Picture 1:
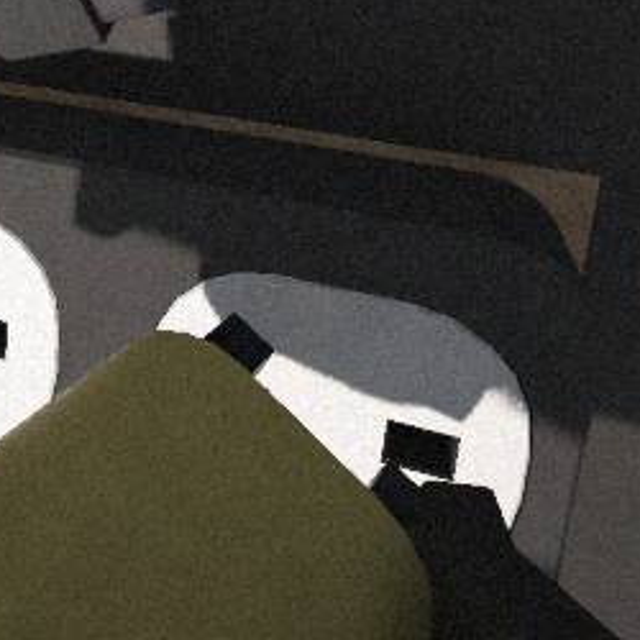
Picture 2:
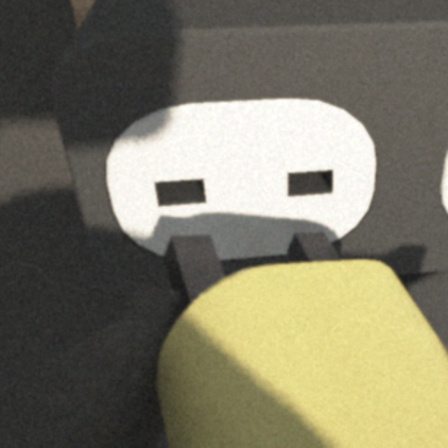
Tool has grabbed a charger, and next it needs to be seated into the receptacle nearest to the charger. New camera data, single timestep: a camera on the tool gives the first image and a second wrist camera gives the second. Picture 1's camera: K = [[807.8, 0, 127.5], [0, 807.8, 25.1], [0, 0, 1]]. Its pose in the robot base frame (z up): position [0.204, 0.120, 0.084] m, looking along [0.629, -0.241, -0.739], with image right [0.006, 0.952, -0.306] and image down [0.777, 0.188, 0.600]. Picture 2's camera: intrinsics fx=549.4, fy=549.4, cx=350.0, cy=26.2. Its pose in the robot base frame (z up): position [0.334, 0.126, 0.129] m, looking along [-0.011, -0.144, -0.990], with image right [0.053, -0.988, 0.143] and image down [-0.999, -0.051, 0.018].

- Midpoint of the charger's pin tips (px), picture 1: (323, 411)
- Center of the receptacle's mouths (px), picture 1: (324, 425)
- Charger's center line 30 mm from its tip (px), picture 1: (173, 593)
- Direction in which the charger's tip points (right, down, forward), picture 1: [0.61, -0.14, 0.78]
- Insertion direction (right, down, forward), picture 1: [0.31, -0.17, 0.94]
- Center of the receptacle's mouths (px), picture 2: (246, 187)
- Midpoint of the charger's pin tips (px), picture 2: (249, 241)
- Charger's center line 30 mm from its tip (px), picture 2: (325, 413)
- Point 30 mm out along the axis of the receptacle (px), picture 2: (241, 363)
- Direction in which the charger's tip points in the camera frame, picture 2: [-0.46, -0.42, 0.78]
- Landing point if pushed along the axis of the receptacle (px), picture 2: (250, 213)
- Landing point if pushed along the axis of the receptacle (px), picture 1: (327, 379)
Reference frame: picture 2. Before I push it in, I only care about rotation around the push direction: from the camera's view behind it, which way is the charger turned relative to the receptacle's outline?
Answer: Clockwise
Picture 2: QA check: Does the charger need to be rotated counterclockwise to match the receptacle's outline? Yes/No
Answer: Yes
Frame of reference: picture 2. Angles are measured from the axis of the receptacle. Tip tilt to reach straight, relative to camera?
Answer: 2.8° toward the camera.
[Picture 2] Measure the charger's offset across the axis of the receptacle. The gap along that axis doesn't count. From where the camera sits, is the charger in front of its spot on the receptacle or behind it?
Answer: behind
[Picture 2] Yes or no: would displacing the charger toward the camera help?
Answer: Yes
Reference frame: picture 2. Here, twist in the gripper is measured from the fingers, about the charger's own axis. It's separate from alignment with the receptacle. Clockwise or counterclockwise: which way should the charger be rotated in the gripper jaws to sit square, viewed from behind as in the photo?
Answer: Counterclockwise
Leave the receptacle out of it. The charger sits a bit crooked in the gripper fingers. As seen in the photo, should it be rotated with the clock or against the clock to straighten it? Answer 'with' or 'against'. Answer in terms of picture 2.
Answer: against
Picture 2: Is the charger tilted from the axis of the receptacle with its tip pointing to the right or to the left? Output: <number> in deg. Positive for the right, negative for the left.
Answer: -19.3
